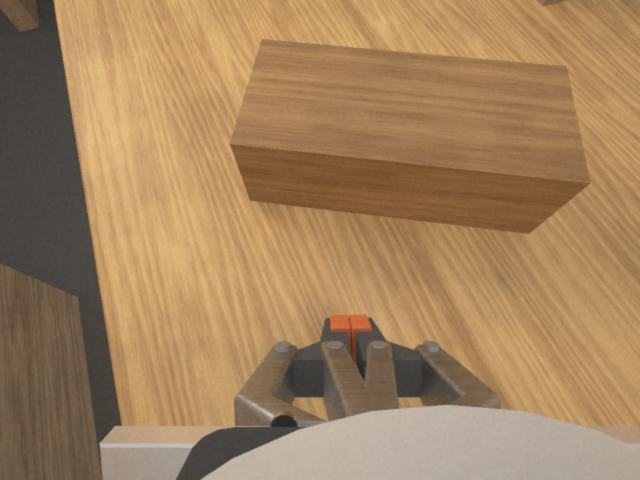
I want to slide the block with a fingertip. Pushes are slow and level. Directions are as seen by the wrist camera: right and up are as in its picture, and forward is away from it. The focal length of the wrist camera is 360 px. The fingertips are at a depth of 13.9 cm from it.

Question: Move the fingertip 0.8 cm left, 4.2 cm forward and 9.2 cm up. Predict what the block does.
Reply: It slides, and turns clockwise by about 30° (seen from above).

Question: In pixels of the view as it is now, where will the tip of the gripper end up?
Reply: [325, 128]

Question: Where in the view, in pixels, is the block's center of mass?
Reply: [397, 138]

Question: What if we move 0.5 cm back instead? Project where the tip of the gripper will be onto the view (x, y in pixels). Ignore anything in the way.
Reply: [349, 335]

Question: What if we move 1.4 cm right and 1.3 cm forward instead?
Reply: [379, 324]
